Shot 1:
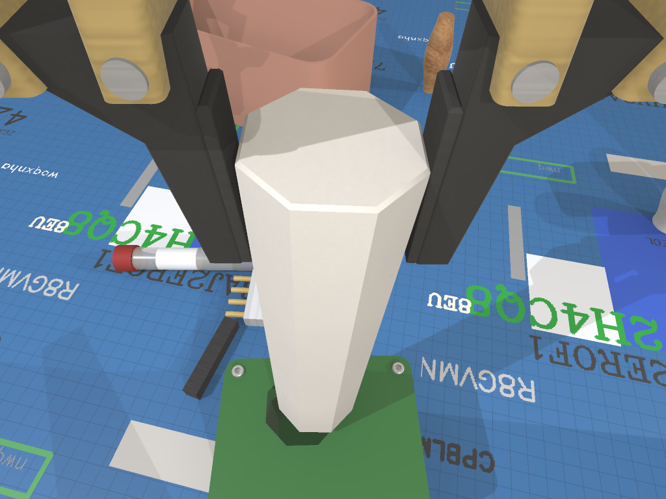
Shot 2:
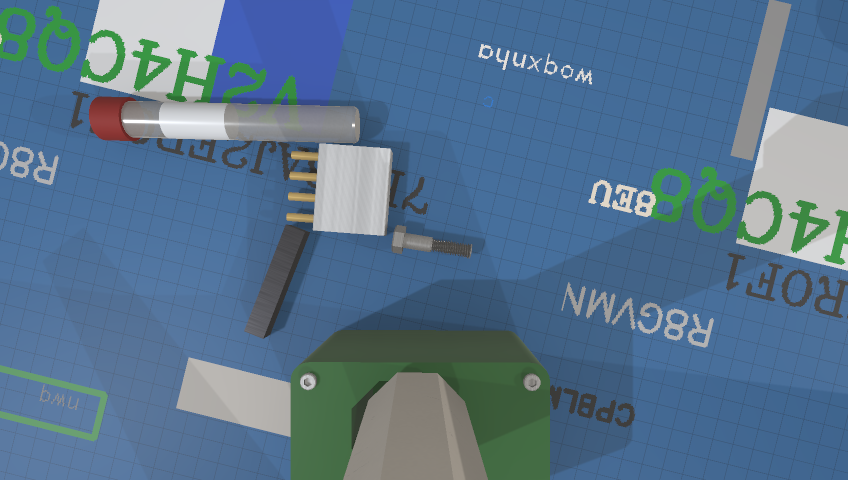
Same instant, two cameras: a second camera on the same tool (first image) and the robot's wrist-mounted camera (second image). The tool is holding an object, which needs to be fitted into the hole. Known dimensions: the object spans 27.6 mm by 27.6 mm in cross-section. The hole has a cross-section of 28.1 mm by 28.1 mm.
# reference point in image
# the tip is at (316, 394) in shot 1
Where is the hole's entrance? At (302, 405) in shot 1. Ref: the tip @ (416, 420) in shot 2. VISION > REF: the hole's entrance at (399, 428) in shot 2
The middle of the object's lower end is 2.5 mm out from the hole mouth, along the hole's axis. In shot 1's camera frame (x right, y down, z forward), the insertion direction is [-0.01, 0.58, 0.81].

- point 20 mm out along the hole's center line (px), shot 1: (300, 390)
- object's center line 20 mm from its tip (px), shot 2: (416, 448)
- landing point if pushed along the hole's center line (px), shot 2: (416, 417)
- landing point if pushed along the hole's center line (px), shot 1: (316, 396)

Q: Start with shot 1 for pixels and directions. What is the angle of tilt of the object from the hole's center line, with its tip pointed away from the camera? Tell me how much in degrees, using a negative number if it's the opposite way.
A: -1

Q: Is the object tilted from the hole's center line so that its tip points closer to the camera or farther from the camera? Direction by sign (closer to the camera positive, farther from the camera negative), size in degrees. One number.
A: 1
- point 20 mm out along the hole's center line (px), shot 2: (393, 459)
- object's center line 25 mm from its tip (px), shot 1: (317, 371)

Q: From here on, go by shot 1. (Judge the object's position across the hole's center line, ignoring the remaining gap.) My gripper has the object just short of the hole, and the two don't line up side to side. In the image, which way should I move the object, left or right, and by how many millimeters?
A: Left, 5.5 mm

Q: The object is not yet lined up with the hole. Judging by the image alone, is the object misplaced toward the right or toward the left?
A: Toward the right
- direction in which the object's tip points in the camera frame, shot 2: [-0.03, 0.01, 1.00]

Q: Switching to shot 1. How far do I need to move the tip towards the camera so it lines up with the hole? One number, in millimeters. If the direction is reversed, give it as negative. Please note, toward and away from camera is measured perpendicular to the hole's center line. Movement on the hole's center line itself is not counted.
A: 2.9

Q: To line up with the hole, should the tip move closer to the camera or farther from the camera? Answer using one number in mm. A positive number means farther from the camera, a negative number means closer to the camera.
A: -2.9
